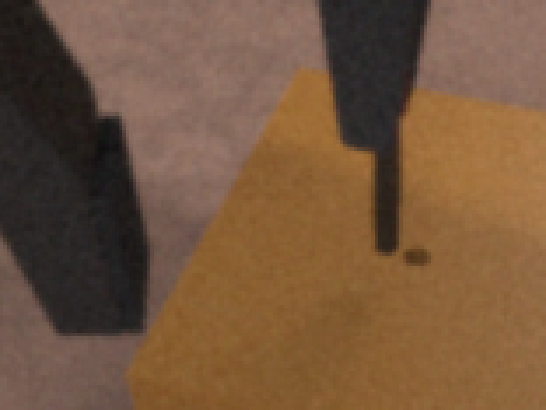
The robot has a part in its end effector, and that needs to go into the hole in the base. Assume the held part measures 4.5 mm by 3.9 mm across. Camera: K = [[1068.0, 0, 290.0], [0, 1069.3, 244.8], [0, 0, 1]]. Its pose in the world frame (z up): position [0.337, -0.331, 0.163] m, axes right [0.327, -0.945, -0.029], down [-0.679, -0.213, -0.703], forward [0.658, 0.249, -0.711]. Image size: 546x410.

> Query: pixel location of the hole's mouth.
[416, 256]
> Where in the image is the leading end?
[386, 247]
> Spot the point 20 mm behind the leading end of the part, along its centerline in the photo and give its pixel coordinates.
[386, 162]
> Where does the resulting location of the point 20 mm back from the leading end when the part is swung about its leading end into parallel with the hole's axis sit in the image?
[391, 158]
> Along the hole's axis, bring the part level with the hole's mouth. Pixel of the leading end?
[385, 269]
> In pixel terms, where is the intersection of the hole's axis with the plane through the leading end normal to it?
[418, 235]
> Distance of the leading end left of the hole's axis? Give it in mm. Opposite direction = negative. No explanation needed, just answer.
5.3
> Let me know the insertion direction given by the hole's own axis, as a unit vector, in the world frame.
[0.00, 0.00, -1.00]
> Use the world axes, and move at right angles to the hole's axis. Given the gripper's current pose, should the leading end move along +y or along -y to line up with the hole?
-y
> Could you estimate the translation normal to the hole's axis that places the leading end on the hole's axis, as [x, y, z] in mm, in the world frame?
[4.5, -4.4, 0.0]
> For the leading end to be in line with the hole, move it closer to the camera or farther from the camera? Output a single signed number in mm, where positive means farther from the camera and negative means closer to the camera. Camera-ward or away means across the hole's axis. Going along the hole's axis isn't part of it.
3.5
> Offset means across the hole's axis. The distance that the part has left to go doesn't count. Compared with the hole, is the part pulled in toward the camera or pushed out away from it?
Pulled in
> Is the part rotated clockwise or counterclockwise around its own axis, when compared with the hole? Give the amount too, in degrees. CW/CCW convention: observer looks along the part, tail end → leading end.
Unclear from this view: probably between 32.0° clockwise and 13.0° counterclockwise. I'd look again from closer, or from another side.
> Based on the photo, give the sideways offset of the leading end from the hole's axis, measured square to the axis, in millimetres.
6.3 mm
